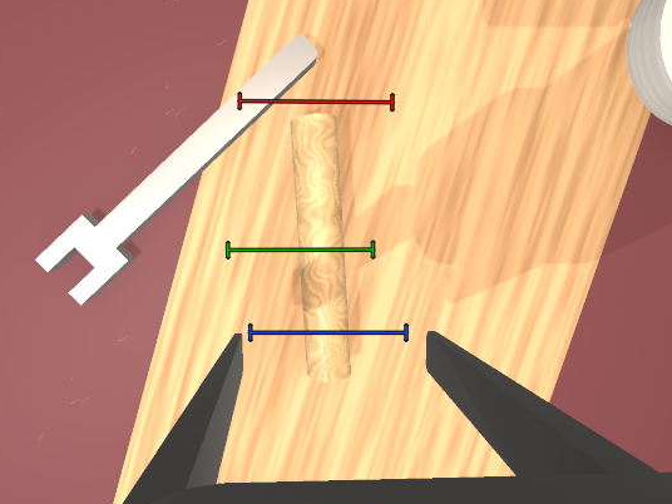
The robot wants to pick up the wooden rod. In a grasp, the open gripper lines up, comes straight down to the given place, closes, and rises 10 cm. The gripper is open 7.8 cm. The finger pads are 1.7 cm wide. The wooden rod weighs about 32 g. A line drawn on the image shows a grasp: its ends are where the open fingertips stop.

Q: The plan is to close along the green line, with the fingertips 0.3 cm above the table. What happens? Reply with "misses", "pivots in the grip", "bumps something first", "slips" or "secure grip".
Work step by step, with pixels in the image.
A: Open fingertips: (227, 250) and (373, 249)
Way in: clear.
The fingers overlap it by 2.0 cm from their tips.
Width at the pads: 2.2 cm
Once gripped, the pads press on it head-on.
Weight: about 32 g
Center of mass: (321, 249), 0.1 cm horizontally from the middle of where it's gripped
The pads can hold that.
Answer: secure grip
